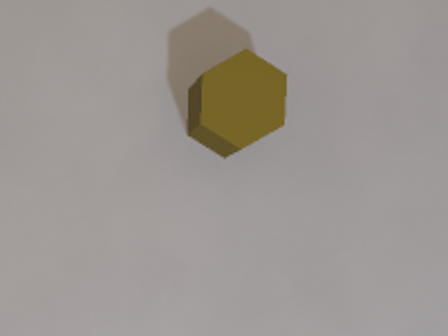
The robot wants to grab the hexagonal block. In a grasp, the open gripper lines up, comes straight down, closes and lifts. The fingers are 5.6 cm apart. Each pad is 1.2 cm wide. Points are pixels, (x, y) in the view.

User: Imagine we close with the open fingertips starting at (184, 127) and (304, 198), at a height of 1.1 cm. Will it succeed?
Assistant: No
